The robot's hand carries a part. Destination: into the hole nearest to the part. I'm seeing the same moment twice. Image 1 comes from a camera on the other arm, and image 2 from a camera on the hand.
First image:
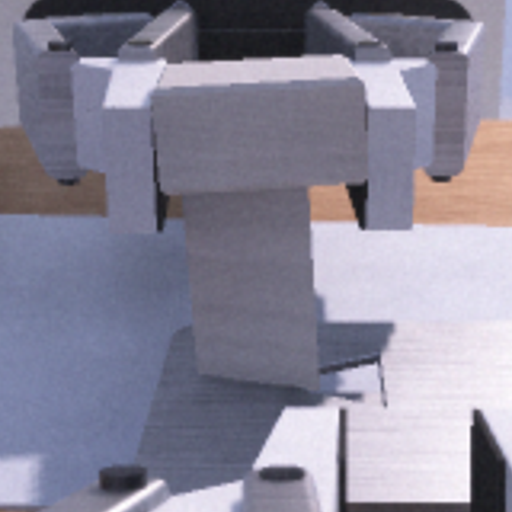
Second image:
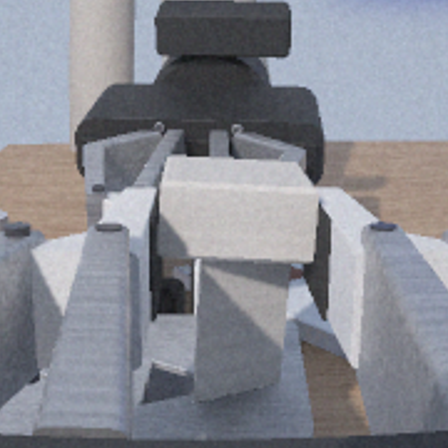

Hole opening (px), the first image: (339, 378)
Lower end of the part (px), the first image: (276, 371)
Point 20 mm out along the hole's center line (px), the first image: (340, 266)
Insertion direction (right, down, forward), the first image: [-0.01, 0.93, 0.37]
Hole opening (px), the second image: (177, 382)
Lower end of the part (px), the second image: (222, 382)
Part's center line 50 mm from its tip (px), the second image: (236, 173)
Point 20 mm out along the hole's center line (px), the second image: (176, 303)
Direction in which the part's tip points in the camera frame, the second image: [-0.05, 0.98, 0.19]
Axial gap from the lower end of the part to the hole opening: 0.8 mm
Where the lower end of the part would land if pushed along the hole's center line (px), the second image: (222, 385)
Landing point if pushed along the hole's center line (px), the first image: (276, 375)
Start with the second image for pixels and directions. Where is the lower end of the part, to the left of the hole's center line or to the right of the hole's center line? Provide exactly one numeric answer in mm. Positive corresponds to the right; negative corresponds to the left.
10.7
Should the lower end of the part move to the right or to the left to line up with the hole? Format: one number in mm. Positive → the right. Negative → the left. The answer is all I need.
-10.7
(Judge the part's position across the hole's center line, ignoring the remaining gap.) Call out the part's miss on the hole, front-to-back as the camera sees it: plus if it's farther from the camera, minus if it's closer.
-2.2 mm
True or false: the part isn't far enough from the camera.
True
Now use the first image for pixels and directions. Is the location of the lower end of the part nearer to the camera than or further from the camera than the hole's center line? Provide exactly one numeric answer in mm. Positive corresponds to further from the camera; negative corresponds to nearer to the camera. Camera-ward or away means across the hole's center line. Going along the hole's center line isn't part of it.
1.6
